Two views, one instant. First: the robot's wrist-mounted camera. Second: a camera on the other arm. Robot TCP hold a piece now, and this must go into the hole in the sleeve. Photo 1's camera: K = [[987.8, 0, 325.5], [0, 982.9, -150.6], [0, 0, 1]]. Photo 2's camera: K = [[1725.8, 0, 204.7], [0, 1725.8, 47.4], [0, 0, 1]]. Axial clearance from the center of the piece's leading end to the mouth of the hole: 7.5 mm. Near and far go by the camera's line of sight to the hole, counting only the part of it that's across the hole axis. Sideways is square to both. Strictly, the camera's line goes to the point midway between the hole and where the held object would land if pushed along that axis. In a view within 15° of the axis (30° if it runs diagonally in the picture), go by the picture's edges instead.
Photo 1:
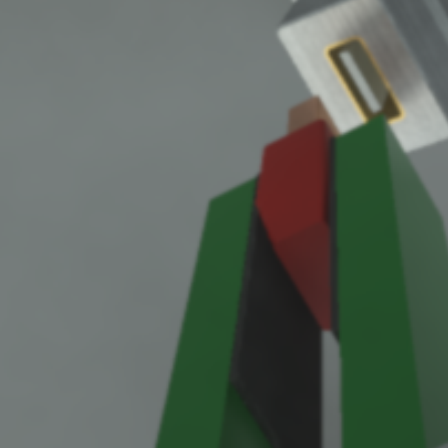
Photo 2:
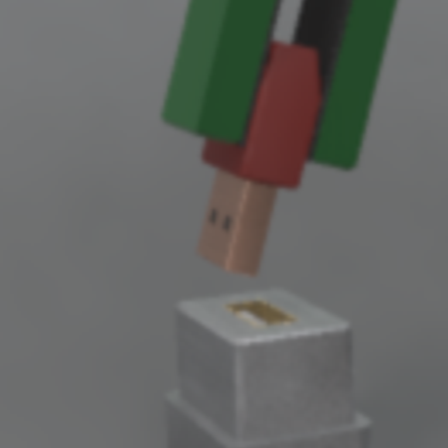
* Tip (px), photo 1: (324, 138)
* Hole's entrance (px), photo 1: (364, 82)
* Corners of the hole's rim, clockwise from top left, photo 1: (325, 50), (358, 37), (403, 115), (370, 127)
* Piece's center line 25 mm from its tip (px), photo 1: (324, 248)
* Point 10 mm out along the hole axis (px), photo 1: (346, 124)
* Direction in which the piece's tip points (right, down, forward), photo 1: [0.00, -0.18, 0.98]
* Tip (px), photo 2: (225, 265)
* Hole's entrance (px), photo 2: (260, 313)
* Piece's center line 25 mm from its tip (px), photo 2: (271, 79)
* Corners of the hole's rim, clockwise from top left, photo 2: (224, 305), (260, 300), (297, 320), (259, 326)
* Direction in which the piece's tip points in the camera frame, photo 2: [-0.24, 0.97, 0.00]
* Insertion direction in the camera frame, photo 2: [0.05, 0.99, 0.09]
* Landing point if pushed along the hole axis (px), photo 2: (228, 321)
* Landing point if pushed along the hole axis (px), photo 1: (339, 107)
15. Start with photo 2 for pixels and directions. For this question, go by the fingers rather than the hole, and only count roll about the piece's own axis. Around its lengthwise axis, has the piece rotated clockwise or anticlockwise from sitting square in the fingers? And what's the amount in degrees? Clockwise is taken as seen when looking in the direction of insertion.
0.0°
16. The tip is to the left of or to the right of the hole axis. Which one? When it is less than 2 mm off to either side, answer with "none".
Left
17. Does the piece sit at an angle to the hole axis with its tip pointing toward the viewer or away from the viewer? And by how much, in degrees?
Toward, 5.7°
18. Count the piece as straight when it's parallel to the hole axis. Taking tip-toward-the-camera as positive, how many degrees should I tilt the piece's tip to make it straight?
-5.7 degrees
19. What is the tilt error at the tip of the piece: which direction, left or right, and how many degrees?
Left, 16.7°
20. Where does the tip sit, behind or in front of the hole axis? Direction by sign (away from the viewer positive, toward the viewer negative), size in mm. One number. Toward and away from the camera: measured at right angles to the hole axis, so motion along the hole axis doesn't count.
-3.9
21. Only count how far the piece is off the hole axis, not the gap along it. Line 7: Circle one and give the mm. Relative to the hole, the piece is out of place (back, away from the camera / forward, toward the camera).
Forward, toward the camera, 3.9 mm
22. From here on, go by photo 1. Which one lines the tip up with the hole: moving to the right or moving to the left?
Right
